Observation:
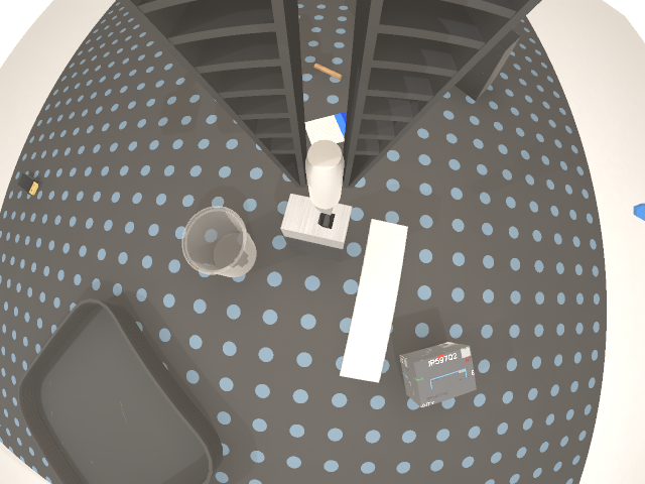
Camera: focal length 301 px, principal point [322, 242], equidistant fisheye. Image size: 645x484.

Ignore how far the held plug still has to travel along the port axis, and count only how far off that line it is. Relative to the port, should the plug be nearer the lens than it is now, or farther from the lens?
Farther

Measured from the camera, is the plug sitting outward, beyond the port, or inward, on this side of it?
Inward

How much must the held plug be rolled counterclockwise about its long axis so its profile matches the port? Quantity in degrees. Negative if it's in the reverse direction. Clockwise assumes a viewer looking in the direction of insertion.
6.0

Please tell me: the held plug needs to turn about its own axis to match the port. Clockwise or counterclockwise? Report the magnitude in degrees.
6.0° counterclockwise

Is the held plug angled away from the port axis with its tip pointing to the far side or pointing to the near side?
far side

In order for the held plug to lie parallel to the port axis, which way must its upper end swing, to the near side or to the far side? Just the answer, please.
far side

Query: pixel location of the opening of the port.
[326, 219]

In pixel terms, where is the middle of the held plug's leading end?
[325, 204]

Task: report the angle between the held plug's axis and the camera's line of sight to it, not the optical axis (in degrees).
18.8

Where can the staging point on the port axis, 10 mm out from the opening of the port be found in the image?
[326, 213]

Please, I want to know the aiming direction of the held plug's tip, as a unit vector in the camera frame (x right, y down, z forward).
[0.02, 0.20, 0.98]

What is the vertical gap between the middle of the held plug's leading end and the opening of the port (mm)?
29

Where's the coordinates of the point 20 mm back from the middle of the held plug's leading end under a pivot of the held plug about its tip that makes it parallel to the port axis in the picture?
[325, 184]

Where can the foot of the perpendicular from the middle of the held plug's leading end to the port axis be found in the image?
[326, 198]
